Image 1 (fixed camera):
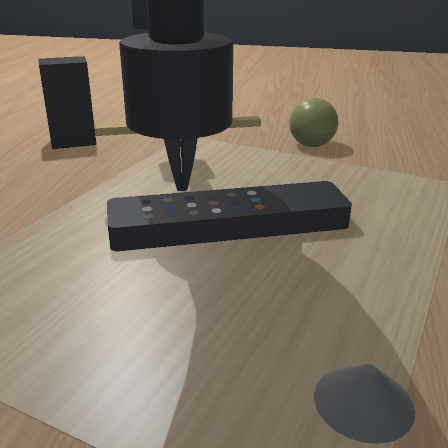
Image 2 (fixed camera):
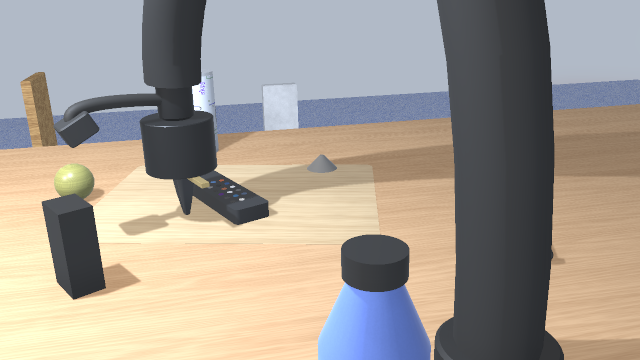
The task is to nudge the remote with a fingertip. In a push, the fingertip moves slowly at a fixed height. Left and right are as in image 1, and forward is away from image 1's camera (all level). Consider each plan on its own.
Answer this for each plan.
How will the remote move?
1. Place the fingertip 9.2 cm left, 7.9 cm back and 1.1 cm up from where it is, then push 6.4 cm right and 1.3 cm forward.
It slides along with almost no turn.
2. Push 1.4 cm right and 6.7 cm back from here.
It slides, and turns counterclockwise by about 20° (seen from above).
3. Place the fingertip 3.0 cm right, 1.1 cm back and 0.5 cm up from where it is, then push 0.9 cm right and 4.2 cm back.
It slides along with almost no turn.
